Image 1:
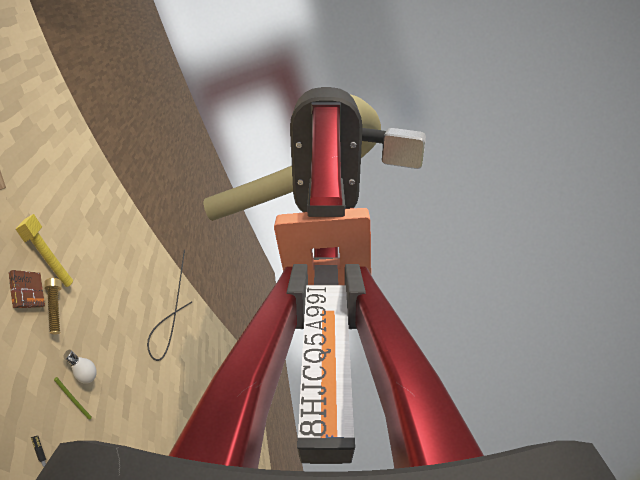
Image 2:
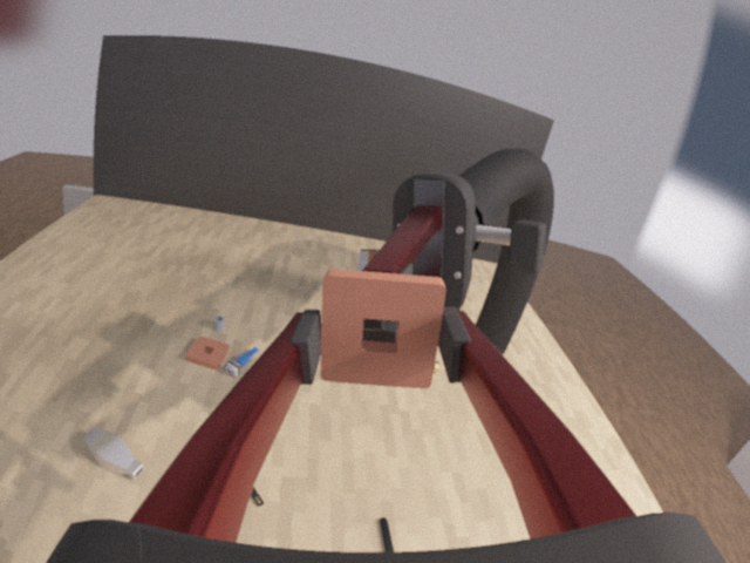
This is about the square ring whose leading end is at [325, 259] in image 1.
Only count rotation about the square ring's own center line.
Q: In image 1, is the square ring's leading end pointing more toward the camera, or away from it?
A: Toward

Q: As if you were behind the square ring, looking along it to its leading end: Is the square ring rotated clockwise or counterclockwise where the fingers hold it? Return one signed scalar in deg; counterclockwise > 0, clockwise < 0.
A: -5

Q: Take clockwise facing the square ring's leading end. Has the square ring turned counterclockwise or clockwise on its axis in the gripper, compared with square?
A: Counterclockwise

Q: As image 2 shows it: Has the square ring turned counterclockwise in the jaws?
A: No

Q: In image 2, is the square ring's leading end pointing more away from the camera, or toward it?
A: Away
